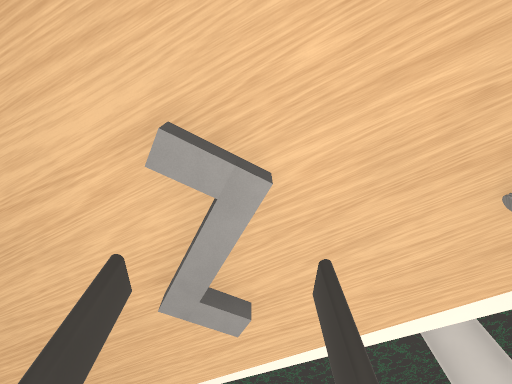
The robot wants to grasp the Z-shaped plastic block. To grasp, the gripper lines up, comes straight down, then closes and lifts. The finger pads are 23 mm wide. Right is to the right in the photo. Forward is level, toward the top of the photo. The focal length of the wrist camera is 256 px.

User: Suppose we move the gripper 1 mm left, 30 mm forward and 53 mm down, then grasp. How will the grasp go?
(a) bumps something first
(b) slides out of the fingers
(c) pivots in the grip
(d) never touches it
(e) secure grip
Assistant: a

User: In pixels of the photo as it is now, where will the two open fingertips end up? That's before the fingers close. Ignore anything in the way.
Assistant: (157, 162) and (298, 167)

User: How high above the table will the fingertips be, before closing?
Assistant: 6 mm

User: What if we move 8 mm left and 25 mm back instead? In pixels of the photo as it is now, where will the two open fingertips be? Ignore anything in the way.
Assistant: (123, 312) and (291, 315)
